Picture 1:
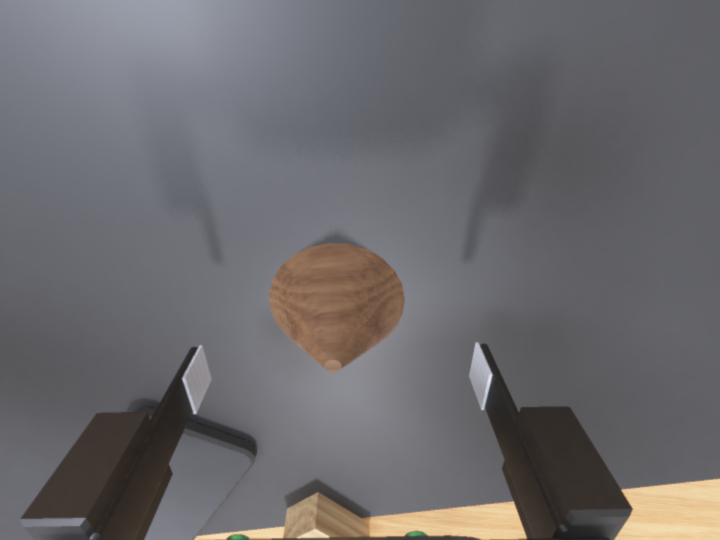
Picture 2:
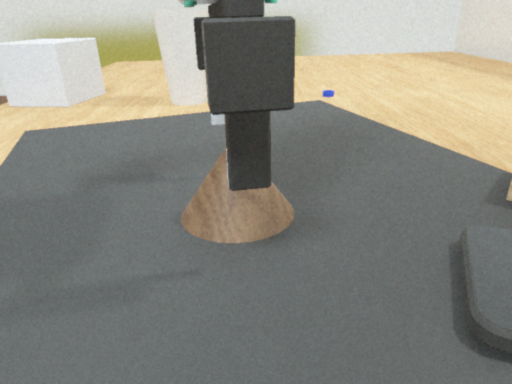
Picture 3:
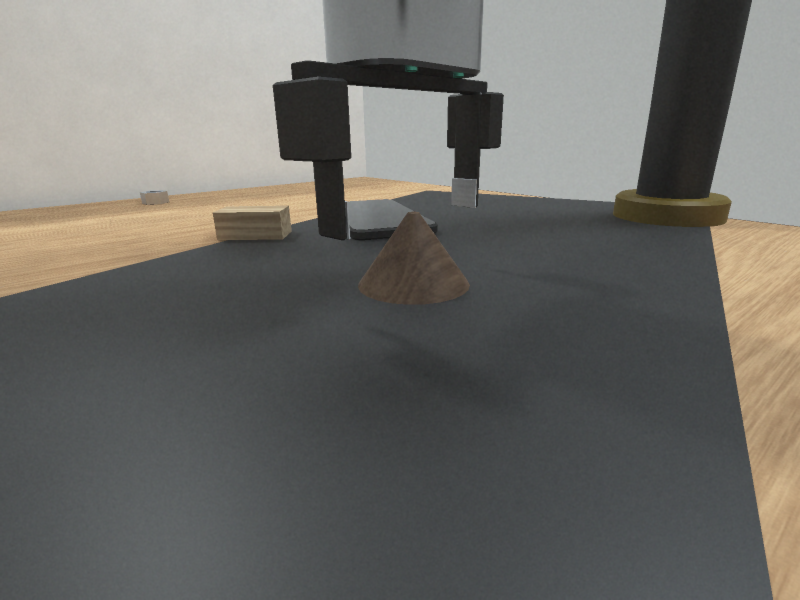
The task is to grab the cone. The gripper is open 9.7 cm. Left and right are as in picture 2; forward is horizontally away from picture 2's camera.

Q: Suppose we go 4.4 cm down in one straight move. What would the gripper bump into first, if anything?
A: The table
